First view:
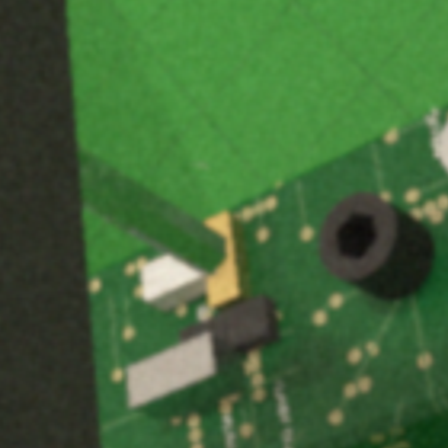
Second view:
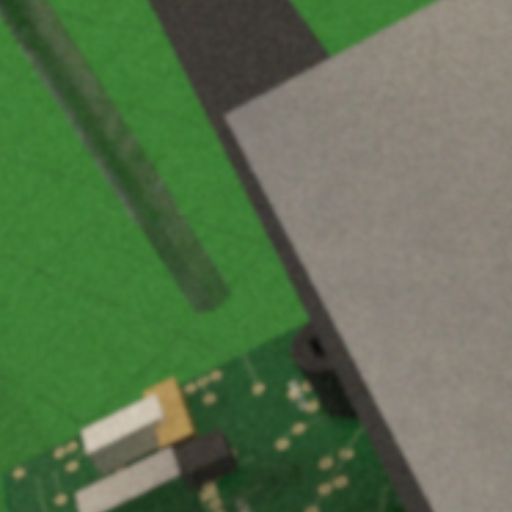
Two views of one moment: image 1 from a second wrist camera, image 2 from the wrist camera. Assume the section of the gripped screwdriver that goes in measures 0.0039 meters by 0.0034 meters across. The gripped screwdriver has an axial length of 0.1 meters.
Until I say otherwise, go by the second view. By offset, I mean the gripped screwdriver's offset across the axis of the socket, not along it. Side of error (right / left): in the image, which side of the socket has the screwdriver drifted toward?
Left

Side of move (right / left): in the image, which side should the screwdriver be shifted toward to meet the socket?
Right

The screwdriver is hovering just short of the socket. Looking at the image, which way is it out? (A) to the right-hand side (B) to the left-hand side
B

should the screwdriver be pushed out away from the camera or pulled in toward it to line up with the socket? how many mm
pushed out away from the camera, 3 mm

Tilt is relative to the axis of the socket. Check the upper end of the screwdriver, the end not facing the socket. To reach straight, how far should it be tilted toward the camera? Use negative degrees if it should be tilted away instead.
3°

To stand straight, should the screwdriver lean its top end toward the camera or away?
toward
